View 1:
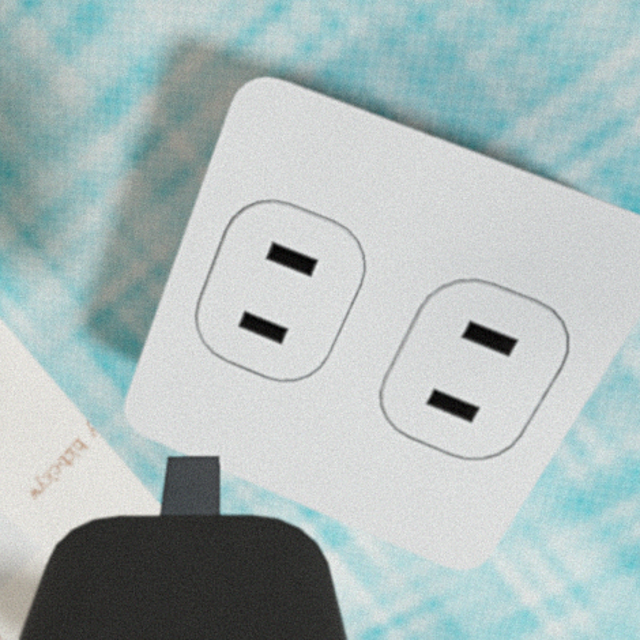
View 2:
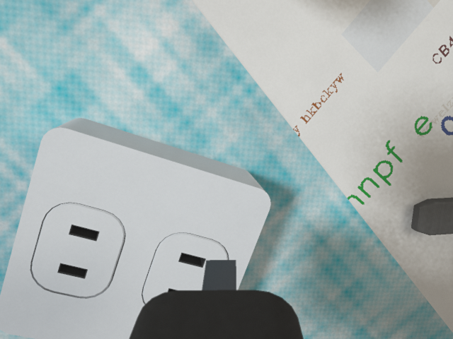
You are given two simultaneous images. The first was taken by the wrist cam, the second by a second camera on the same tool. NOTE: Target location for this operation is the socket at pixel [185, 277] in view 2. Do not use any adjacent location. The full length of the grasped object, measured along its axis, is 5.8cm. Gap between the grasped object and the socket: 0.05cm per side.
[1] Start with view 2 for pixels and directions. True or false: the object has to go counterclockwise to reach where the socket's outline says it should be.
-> False.
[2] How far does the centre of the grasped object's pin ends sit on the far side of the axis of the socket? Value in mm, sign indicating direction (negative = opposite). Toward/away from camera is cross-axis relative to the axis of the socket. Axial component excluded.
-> -16
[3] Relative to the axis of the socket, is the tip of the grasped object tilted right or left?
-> Right
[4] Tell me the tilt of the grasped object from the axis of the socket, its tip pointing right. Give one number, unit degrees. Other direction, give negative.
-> +10
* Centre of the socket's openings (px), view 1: (277, 294)
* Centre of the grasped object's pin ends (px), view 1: (195, 506)
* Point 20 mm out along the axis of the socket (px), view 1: (264, 336)
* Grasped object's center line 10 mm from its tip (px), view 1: (192, 560)
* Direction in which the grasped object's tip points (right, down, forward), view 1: [0.02, -0.26, 0.97]
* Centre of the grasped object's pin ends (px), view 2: (221, 288)
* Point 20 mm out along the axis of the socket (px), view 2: (189, 317)
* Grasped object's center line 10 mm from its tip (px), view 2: (220, 318)
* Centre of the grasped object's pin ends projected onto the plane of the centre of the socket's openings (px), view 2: (205, 226)
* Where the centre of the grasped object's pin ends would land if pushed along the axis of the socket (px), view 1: (236, 386)
